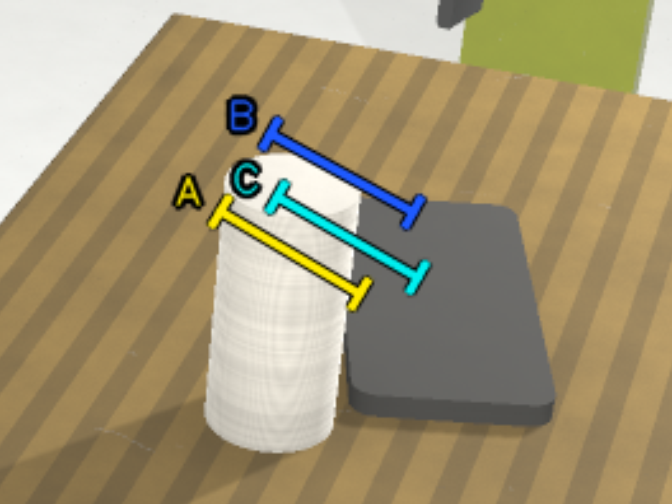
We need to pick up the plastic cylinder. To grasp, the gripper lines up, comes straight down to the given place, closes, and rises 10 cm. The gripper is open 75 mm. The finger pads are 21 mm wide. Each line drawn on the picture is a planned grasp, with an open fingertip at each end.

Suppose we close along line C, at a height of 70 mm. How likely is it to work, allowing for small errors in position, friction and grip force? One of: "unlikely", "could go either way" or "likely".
unlikely
